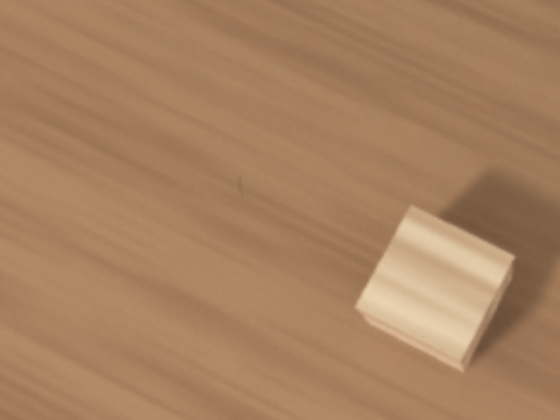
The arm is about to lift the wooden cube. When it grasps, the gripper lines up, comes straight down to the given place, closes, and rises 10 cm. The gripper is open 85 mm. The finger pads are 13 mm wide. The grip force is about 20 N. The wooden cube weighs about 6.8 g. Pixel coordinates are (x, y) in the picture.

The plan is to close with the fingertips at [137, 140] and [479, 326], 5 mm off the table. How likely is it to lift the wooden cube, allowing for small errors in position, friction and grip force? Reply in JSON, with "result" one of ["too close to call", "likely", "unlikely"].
{"result": "too close to call"}
